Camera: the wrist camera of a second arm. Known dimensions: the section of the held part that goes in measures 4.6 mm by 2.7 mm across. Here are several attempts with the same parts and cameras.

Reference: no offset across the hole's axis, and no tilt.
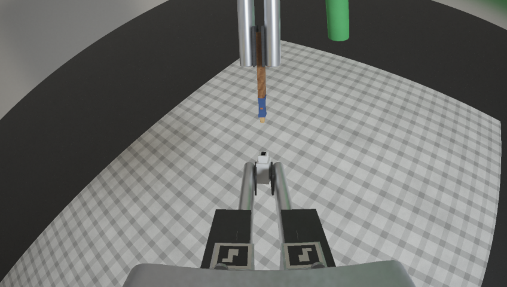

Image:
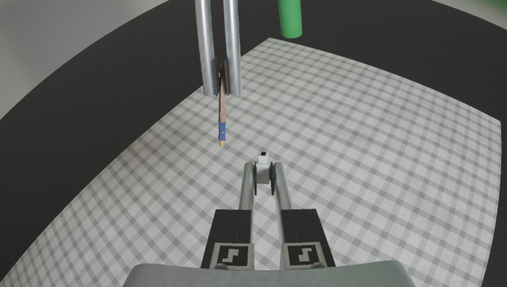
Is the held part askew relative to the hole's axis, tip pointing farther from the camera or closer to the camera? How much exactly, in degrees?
closer, 13°

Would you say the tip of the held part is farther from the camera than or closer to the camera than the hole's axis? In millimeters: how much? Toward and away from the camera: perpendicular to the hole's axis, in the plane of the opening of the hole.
farther, 9 mm
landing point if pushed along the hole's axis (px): (222, 150)

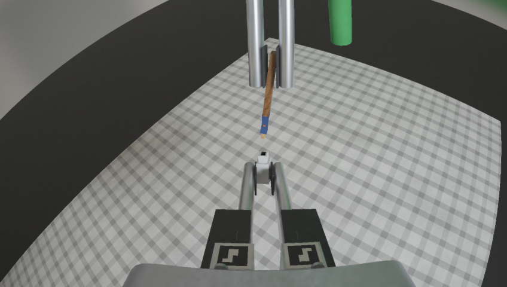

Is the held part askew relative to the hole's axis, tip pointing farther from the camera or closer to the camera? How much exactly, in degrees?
farther, 5°

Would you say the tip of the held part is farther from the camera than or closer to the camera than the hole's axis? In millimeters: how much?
0 mm
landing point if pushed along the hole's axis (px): (263, 153)

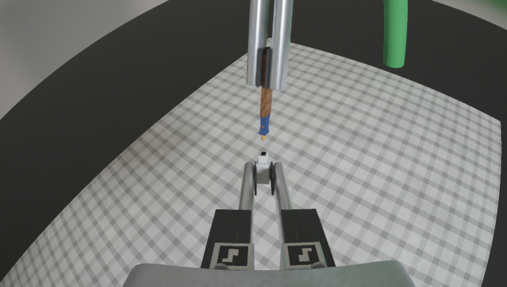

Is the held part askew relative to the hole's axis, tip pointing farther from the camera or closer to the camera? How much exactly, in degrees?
closer, 1°

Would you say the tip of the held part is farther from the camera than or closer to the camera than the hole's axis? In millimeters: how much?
farther, 2 mm
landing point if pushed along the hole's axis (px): (263, 152)

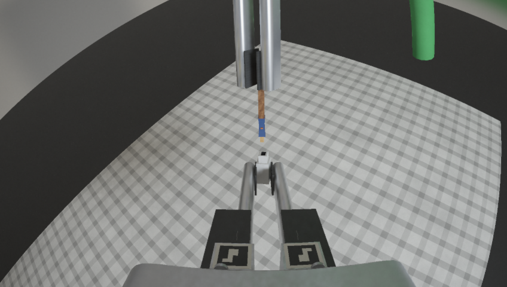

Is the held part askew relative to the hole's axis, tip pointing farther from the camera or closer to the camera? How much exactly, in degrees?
closer, 4°

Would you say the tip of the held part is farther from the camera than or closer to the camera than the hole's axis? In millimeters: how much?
farther, 2 mm
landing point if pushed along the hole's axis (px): (262, 152)

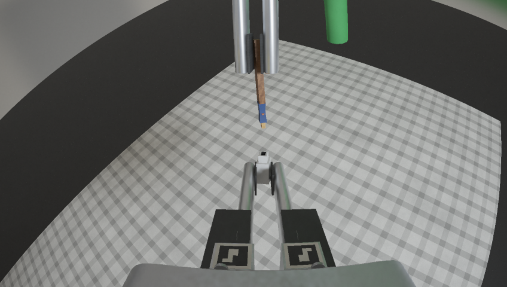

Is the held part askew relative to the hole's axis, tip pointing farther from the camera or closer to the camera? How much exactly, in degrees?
closer, 1°

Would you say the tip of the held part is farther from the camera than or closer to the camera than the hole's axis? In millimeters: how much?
farther, 2 mm
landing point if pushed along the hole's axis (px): (263, 152)

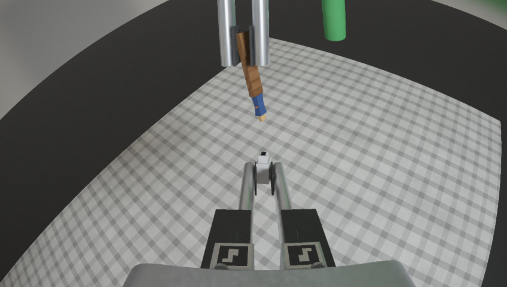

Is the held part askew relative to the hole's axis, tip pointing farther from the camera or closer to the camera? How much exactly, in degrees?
closer, 1°

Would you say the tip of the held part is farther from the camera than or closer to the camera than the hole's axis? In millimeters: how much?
0 mm
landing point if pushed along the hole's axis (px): (263, 153)

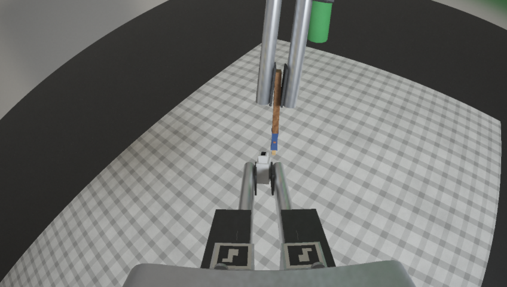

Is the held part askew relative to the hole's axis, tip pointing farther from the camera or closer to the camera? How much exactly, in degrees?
farther, 1°

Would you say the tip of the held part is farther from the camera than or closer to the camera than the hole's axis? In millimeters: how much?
closer, 1 mm
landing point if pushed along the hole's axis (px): (273, 154)
